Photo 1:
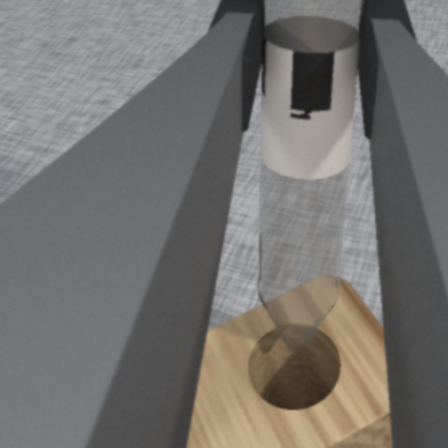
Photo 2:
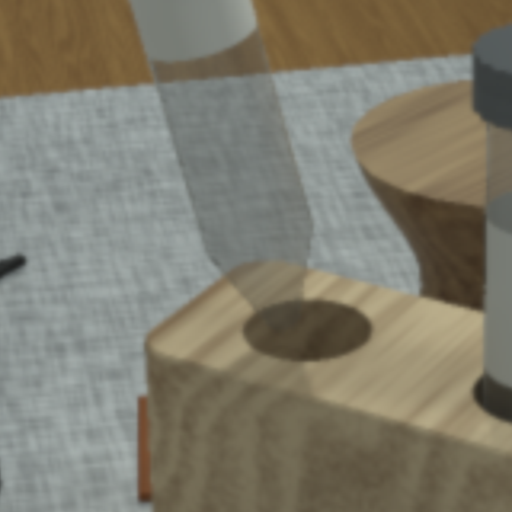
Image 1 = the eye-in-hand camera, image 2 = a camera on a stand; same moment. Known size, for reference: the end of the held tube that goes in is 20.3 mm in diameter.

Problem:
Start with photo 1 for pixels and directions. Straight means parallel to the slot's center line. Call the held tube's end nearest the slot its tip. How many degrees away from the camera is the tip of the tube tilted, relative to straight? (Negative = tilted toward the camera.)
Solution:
-10°

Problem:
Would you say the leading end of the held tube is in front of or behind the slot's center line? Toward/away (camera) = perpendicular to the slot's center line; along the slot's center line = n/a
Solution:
Behind

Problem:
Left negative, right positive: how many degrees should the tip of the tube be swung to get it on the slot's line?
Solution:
9°

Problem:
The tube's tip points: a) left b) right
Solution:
a

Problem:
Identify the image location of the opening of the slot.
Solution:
(294, 364)

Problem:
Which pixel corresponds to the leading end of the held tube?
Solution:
(294, 343)

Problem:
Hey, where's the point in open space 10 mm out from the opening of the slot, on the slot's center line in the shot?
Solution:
(290, 342)

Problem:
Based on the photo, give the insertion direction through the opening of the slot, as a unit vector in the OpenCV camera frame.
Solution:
[0.13, 0.79, 0.59]

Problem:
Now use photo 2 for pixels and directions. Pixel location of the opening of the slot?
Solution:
(307, 329)

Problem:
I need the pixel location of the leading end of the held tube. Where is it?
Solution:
(284, 324)

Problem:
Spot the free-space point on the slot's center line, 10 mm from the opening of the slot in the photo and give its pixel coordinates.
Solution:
(306, 281)

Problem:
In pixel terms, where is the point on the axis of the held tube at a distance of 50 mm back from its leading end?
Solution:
(214, 82)

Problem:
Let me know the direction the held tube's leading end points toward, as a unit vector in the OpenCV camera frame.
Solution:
[0.25, 0.89, 0.37]

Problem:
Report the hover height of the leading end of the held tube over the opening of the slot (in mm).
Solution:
2.3 mm

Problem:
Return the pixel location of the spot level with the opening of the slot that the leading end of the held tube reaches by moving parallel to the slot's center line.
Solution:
(284, 335)

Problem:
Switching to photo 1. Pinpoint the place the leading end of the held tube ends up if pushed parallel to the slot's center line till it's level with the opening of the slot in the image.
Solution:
(295, 348)

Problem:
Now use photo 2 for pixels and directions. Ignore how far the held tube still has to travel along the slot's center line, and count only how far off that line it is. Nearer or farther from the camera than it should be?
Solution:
nearer

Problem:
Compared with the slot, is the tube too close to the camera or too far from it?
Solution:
Too close
